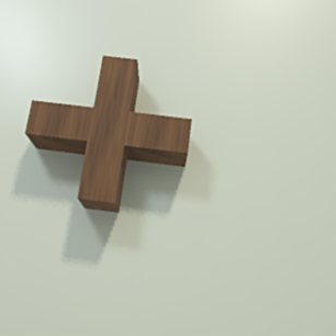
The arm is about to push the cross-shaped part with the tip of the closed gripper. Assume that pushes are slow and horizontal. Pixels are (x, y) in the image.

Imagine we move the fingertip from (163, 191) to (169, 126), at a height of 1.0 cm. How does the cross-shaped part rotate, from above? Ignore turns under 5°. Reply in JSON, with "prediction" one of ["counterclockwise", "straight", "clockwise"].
{"prediction": "counterclockwise"}

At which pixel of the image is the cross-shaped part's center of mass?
(110, 134)

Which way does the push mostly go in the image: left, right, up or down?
up
